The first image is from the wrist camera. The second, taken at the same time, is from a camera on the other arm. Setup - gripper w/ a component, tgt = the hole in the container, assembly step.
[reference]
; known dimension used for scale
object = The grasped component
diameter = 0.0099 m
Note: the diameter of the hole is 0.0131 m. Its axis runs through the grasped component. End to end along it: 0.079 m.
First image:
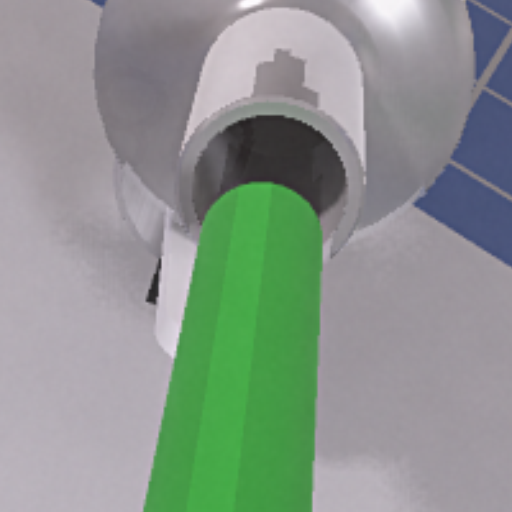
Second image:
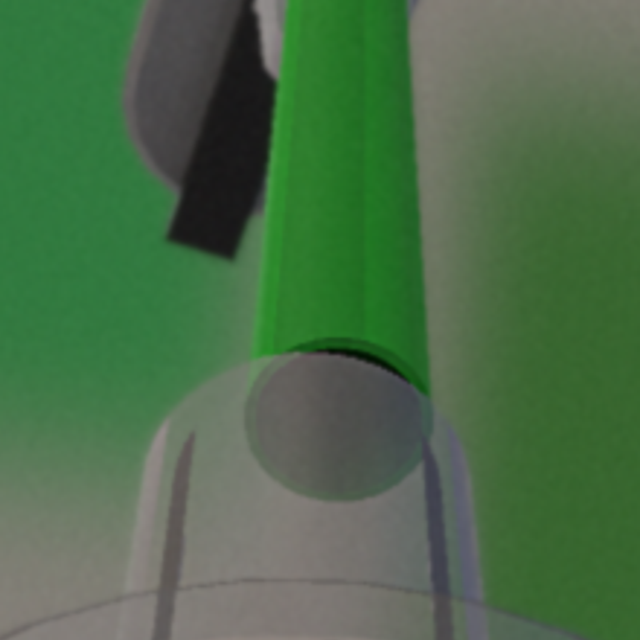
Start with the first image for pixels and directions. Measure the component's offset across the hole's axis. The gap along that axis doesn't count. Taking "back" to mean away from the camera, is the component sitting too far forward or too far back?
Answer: too far back
